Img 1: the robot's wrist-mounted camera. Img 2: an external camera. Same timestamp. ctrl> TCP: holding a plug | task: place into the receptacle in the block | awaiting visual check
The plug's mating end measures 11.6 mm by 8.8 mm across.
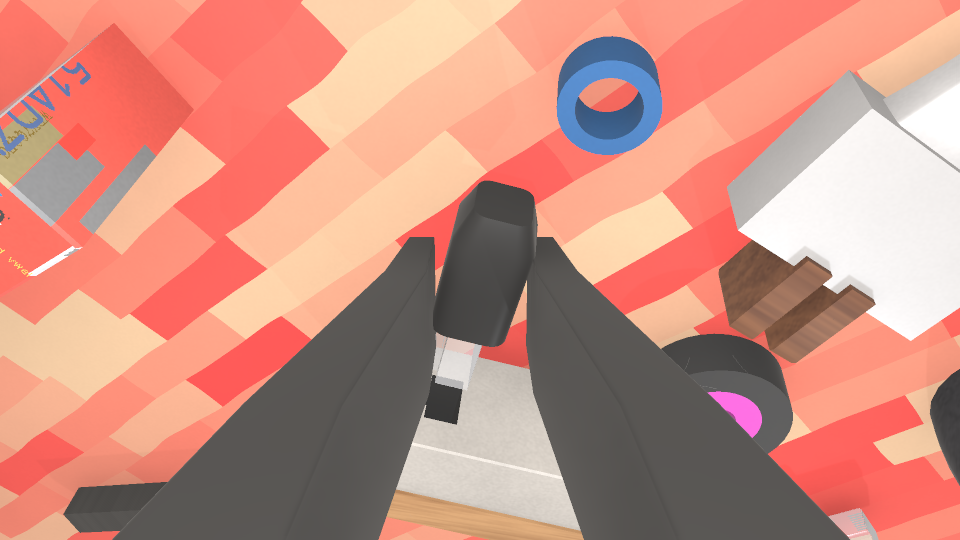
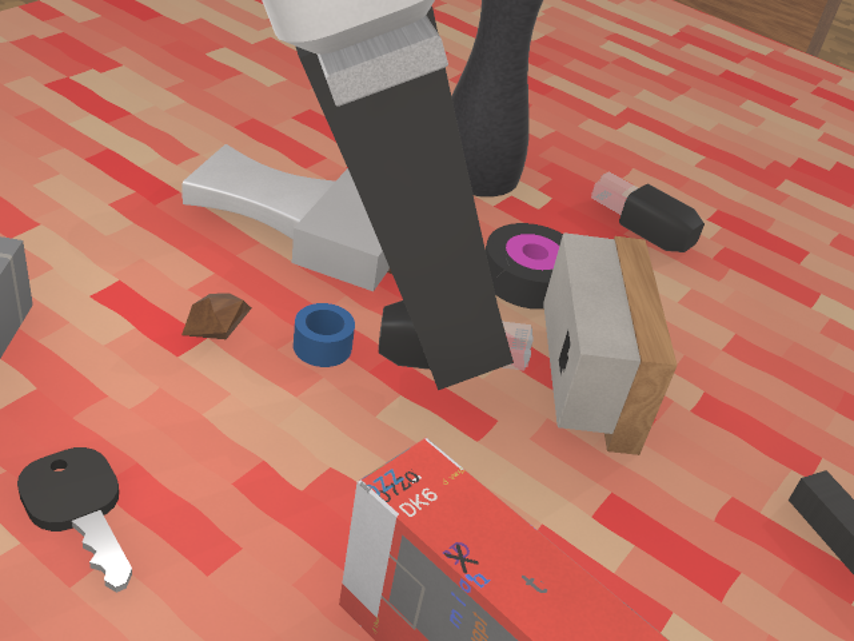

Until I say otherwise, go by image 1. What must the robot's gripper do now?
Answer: It's lined up and straight, so guide it straight in.

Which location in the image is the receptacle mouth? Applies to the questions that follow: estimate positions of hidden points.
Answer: (444, 399)

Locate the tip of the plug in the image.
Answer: (454, 366)

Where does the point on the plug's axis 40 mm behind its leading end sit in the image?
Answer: (502, 211)

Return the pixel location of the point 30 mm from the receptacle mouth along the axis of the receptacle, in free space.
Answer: (475, 297)

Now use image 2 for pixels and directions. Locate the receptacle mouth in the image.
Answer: (564, 352)

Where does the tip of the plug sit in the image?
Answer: (528, 347)

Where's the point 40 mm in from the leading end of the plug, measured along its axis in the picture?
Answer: (387, 330)

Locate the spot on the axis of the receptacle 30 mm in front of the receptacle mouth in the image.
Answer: (459, 339)

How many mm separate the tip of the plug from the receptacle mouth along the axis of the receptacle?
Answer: 10 mm

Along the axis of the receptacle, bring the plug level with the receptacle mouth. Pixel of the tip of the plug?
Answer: (564, 352)

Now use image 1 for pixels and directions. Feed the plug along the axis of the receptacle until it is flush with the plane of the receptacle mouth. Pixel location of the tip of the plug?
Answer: (444, 399)
